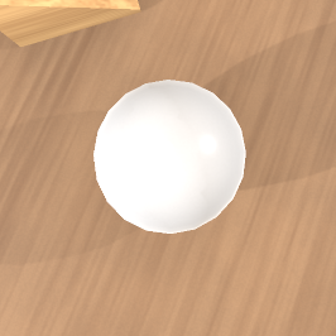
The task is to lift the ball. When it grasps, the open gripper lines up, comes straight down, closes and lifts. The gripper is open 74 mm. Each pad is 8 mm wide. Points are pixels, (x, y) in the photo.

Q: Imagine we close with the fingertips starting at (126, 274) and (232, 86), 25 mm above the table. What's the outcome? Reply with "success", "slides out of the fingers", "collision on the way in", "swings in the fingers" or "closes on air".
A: success
